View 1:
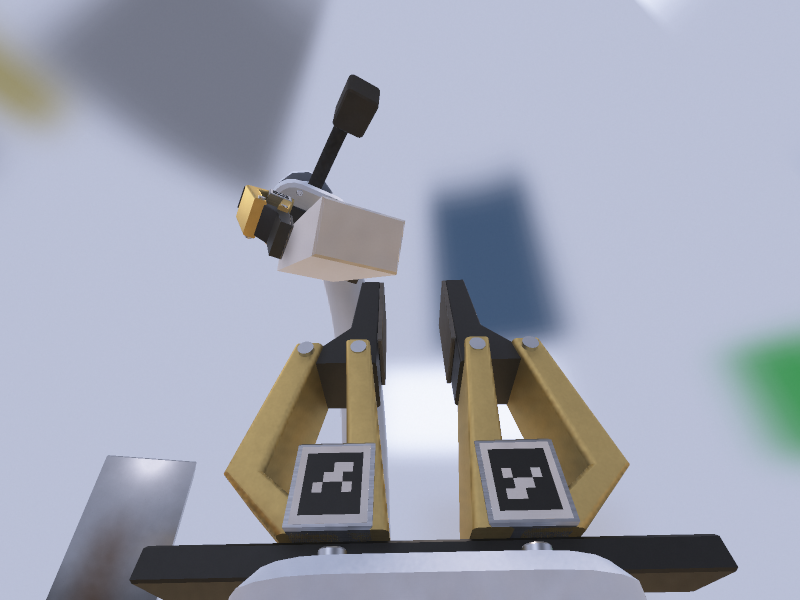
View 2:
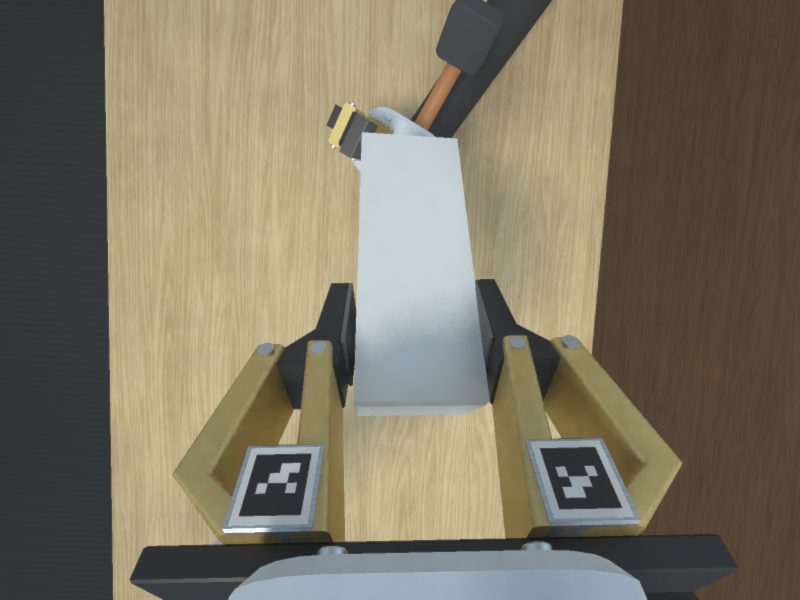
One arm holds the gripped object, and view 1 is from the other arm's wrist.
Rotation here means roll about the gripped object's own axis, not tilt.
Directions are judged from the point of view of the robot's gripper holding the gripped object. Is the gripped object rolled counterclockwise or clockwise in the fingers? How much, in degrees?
6.6 degrees clockwise
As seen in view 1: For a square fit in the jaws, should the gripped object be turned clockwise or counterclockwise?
clockwise
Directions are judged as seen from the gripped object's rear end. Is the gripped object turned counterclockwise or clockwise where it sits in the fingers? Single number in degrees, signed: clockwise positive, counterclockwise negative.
6.6
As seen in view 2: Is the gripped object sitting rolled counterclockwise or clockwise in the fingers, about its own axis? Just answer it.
clockwise
